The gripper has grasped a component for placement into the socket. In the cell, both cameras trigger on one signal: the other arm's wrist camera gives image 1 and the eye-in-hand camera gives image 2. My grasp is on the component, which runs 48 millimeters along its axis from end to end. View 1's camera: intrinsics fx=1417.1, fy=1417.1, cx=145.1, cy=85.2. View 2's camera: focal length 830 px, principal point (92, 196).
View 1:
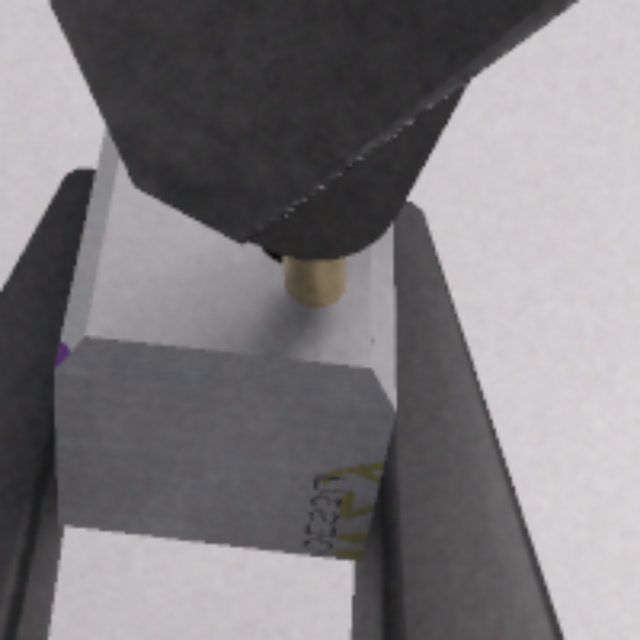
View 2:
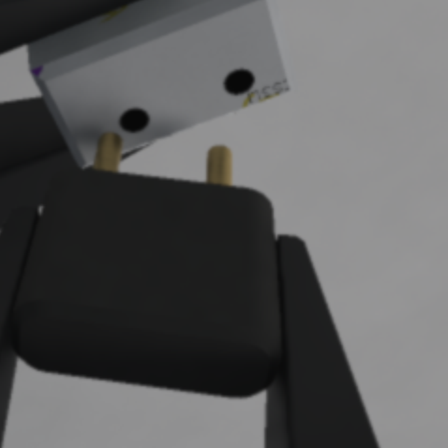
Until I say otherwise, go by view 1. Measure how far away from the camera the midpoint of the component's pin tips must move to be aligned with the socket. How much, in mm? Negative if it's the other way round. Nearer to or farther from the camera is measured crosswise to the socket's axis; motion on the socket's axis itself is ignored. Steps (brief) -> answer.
View 1: leading end at (372, 182), socket at (299, 151)
View 2: leading end at (165, 146), socket at (186, 101)
Let g be the gap along the axis, d the offset away from view 1's camera, and s the offset to the right in view 1
s ≈ 5.8 mm
In view 1 it looks -1.6 mm out along the axis: 0.73 g + 0.68 d - 0.02 s = -1.6
In view 2 it looks -5.9 mm across the axis (right is positive): 1.0 d - 0.05 s = -5.9
Solving: g = 3.2 mm, d = -5.6 mm
Final answer: 5.6
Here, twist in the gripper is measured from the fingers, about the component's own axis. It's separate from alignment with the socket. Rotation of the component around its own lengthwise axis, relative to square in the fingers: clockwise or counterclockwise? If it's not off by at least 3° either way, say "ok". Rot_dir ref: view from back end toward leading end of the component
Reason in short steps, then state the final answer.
Across its leading end, its midline runs from (346, 172) to (399, 193)
Square in the fingers, that would run from (346, 173) to (399, 192)
So it's rolled about 1° clockwise
Final answer: ok
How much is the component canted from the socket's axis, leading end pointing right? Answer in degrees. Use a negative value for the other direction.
6
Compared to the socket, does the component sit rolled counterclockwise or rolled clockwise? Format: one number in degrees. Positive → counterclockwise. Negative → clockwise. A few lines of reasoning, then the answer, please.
Across its leading end, its midline runs from (346, 172) to (399, 193)
Matched to the socket, that would run from (344, 182) to (401, 183)
So it's rolled about 24° clockwise
Final answer: -24
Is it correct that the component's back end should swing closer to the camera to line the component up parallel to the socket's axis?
No
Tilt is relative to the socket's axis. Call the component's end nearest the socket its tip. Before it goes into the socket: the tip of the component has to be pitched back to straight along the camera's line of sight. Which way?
Toward the lens
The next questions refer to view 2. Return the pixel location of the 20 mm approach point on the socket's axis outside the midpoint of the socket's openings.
(210, 175)
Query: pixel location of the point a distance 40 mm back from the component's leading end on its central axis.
(146, 315)
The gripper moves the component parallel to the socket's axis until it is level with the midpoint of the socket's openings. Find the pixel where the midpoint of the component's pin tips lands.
(162, 135)
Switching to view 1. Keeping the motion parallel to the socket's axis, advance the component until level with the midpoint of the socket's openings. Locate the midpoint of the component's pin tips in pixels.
(367, 213)
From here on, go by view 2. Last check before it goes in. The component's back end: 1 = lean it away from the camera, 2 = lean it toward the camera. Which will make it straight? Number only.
1
